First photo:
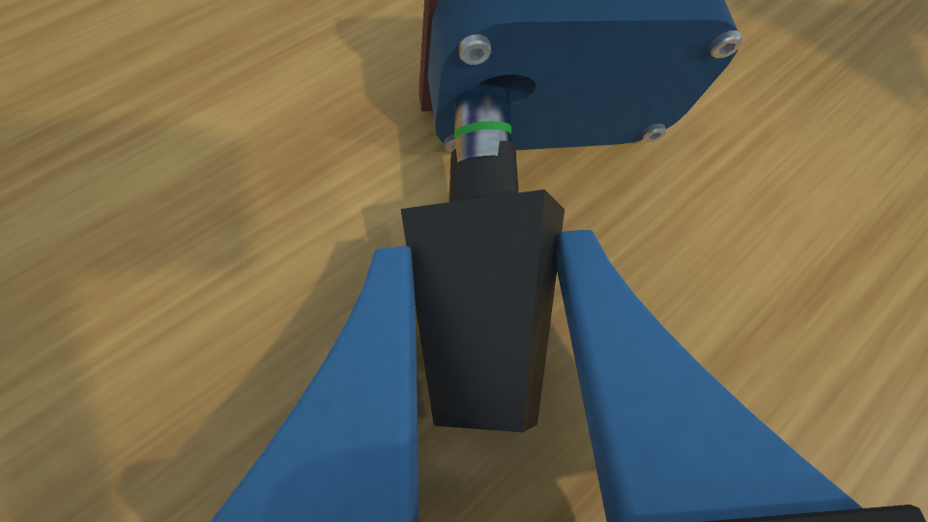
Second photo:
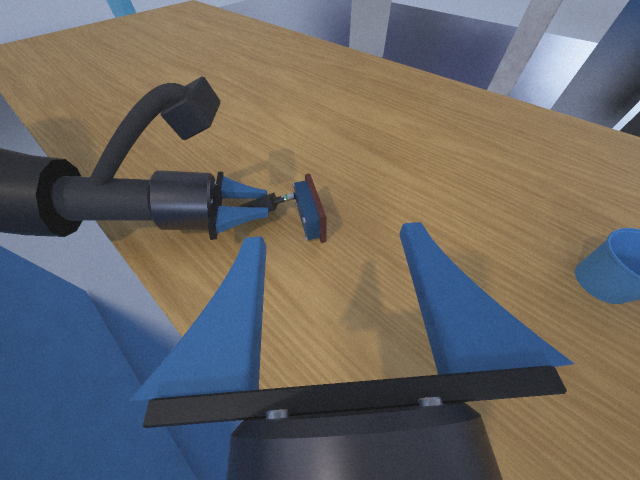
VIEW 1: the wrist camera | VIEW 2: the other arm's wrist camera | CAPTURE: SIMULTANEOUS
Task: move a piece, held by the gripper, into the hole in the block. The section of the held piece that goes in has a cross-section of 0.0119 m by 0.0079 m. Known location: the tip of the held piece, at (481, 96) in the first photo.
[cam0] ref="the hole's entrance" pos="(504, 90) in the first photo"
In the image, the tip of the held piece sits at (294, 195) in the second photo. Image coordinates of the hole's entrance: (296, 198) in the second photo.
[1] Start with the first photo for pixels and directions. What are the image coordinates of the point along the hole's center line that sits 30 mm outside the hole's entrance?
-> (532, 222)
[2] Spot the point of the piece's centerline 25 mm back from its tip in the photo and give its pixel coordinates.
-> (483, 216)
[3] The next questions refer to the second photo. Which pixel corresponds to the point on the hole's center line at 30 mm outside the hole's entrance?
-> (269, 204)
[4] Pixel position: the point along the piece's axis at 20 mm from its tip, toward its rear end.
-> (277, 200)
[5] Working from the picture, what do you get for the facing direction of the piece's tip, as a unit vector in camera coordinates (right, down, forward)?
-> [0.97, -0.24, -0.08]
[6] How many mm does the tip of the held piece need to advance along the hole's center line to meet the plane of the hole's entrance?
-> 1.4 mm
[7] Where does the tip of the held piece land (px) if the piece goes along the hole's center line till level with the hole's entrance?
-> (295, 195)
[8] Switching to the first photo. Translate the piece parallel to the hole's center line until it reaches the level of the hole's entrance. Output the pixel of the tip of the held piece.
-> (480, 91)
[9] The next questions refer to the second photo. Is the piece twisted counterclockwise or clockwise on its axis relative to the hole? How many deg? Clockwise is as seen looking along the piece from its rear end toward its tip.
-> 33° counterclockwise
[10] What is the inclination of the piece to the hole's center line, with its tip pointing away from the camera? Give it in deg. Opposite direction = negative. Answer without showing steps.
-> -13
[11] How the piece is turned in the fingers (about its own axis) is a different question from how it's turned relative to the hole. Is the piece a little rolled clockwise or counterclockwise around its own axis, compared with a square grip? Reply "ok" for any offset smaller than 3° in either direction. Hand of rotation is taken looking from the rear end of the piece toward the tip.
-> counterclockwise
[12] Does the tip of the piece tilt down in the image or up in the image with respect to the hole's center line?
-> up
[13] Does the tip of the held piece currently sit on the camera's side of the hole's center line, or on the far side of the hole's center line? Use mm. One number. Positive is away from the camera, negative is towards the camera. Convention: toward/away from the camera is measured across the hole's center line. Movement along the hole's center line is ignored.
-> 3.6
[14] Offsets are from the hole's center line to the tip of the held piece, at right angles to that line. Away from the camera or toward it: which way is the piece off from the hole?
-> away
